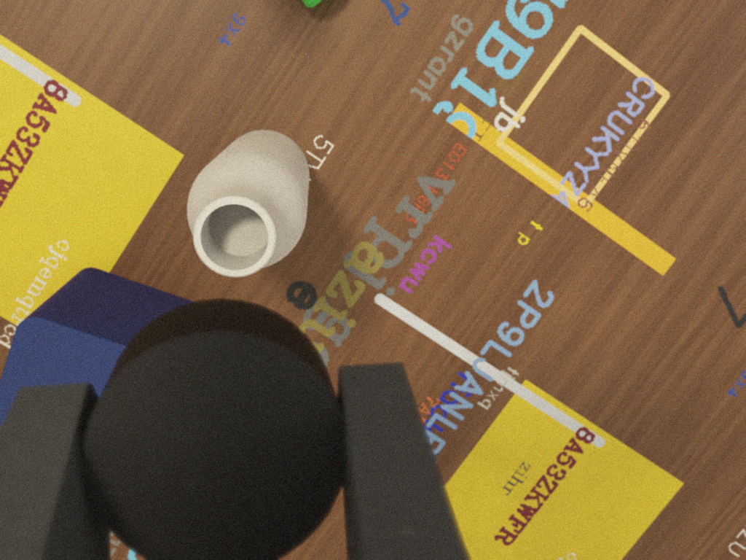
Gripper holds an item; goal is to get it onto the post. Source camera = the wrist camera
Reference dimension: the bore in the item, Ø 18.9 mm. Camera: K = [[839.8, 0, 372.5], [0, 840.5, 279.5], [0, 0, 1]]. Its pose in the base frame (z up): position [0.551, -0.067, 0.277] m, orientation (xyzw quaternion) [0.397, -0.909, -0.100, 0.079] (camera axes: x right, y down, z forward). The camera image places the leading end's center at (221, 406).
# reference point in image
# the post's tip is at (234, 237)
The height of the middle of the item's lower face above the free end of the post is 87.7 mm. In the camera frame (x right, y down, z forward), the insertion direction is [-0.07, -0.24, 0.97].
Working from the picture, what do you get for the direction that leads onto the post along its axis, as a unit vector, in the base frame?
[0.00, 0.00, -1.00]

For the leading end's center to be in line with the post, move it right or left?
Left

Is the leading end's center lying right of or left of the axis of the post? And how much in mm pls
7 mm right

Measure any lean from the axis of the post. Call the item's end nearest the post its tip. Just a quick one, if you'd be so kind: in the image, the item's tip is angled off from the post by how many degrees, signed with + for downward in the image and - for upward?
+2°

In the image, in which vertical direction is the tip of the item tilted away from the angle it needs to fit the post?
Down

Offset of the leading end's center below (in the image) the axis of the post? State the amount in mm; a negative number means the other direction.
1

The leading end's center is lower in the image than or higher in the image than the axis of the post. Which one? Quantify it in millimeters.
1 mm lower

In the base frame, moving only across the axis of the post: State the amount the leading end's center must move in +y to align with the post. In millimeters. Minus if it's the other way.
4

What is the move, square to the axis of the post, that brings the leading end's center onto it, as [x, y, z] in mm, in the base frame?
[5.3, 4.4, 0.0]

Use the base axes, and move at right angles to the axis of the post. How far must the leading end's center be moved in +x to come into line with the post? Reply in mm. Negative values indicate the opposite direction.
5

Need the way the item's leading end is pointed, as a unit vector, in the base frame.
[0.03, 0.10, -0.99]

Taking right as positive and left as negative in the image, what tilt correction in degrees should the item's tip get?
5°

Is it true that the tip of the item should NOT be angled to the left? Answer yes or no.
yes
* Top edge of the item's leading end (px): (216, 298)
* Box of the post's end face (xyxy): [193, 196, 275, 277]
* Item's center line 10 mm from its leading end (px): (219, 443)
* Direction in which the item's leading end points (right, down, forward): [-0.16, -0.20, 0.97]
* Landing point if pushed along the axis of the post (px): (267, 241)
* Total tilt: 6°
